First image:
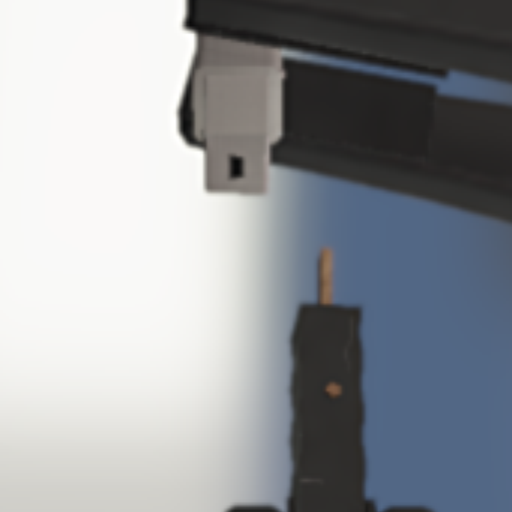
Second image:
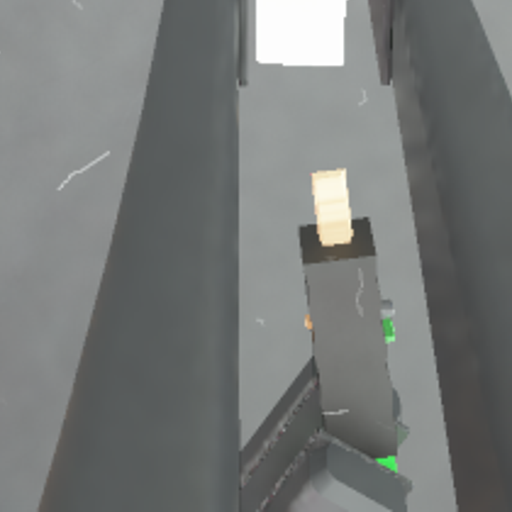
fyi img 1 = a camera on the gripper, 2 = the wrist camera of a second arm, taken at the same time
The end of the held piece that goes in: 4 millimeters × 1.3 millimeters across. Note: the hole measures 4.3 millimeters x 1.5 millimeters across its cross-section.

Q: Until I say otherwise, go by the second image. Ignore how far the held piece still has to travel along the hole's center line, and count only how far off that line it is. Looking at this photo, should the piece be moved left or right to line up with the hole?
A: It should be moved left.
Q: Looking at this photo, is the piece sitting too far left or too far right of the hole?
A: It's sitting too far right.
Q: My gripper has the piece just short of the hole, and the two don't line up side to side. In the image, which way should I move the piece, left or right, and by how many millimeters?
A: Left, 3.6 mm
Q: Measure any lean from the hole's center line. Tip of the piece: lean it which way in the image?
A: Right
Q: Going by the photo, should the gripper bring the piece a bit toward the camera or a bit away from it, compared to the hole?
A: A bit away from the camera, 10.4 mm.
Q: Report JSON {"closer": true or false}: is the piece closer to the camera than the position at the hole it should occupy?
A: {"closer": true}
